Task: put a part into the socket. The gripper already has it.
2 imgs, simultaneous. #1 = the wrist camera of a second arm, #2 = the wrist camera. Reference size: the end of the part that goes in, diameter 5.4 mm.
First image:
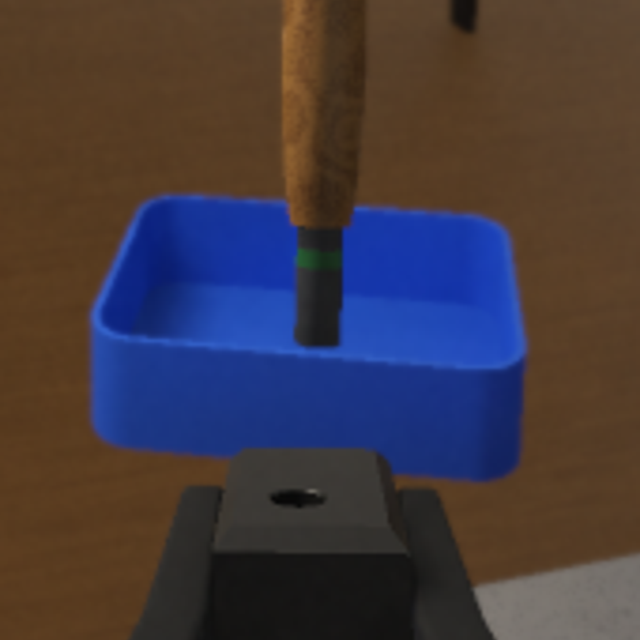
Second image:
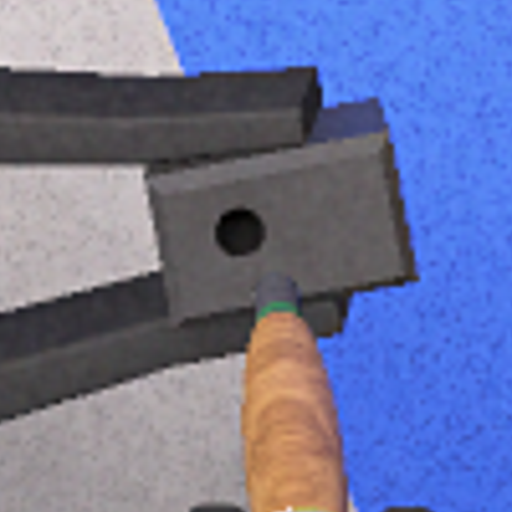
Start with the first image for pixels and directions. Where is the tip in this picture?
(317, 344)
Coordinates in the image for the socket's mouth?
(298, 497)
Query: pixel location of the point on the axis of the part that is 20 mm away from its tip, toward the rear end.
(321, 166)
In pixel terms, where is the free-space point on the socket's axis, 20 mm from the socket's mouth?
(295, 308)
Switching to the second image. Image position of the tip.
(276, 292)
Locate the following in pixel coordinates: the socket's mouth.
(240, 233)
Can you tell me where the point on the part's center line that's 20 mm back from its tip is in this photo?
(284, 370)
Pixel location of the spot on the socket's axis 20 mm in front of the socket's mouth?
(243, 292)
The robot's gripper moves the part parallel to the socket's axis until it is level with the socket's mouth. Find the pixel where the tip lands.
(271, 246)
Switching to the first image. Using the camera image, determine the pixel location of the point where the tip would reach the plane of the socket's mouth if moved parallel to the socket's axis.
(320, 487)
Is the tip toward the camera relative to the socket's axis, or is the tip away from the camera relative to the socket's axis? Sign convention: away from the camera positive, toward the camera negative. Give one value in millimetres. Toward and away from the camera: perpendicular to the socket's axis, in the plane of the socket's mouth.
4
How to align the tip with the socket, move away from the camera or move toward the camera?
toward
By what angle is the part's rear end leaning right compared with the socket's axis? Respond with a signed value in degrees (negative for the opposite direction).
3
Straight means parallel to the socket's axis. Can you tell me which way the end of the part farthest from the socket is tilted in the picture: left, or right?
Right
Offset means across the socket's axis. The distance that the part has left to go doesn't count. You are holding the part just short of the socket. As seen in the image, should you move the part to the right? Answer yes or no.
No
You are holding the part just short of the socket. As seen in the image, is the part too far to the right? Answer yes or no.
Yes
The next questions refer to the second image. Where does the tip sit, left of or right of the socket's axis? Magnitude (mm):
4 mm right
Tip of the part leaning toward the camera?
Yes
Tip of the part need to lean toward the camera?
No
